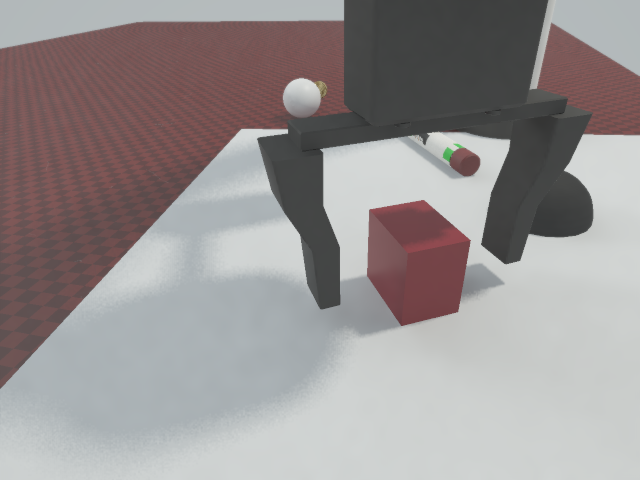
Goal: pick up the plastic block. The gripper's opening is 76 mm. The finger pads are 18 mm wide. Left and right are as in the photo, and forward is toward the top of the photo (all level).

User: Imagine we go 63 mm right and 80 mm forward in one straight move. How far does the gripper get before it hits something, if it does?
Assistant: About 28 mm
